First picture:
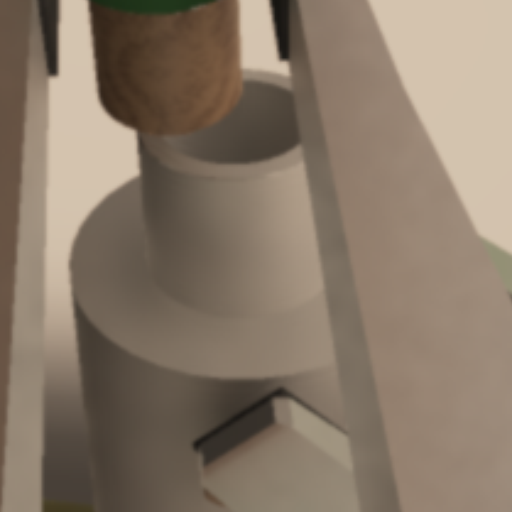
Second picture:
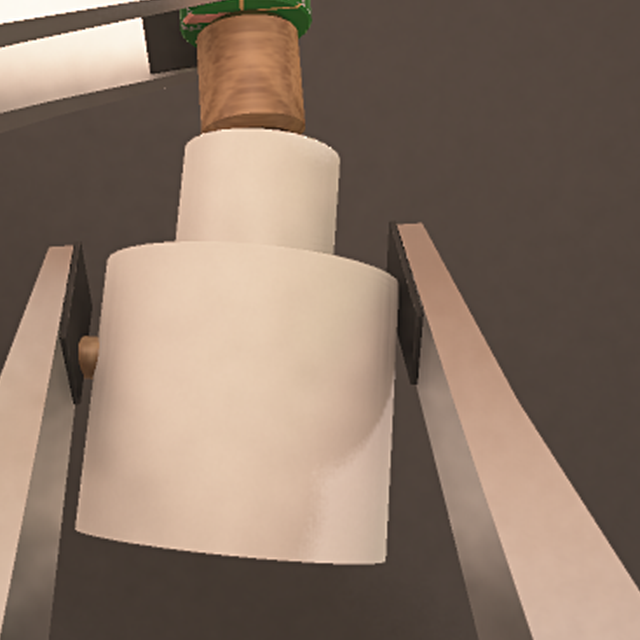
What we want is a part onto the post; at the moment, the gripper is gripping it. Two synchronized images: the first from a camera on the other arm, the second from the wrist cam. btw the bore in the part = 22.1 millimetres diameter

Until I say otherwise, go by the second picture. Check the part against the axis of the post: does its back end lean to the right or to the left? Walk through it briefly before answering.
Leading end at [262, 155]
50 mm back along its center line: [238, 427]
If it were straight, that would be at [281, 428]
The difference has a component of 42.7 px to the left
At about 5.75 px/mm, that's 42.7 / 5.75 = 7.4 mm
Its back end leans asin(7.4 / 50) = 9° that way, so its leading end points to the right
Answer: left
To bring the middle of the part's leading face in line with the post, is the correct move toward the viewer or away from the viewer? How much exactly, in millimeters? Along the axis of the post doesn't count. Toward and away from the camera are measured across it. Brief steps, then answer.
The second picture: leading end at [262, 155], post at [254, 141]
The first picture: leading end at [235, 119], post at [170, 96]
Let g be the gap along the axis, d the offset away from the second picture's camera, and s the offset to the right in the second picture
s ≈ 1.3 mm
In the second picture it looks 2.7 mm out along the axis: 0.94 g + 0.33 d = 2.7
In the first picture it looks 9.1 mm across the axis (right is positive): -1.0 d + 0.03 s = 9.1
Solving: g = 6.1 mm, d = -9.1 mm
Answer: away, 9.1 mm
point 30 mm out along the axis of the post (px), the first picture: [180, 248]
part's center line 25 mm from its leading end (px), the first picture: [242, 261]
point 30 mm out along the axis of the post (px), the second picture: [264, 291]
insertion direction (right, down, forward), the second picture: [-0.05, -0.97, 0.24]
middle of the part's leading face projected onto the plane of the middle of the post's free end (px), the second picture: [259, 124]
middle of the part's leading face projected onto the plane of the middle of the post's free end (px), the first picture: [234, 87]
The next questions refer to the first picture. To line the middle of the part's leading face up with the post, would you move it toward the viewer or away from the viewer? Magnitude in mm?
toward, 1.3 mm
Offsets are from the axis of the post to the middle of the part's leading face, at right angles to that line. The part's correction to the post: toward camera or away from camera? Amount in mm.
Toward camera, 1.3 mm.
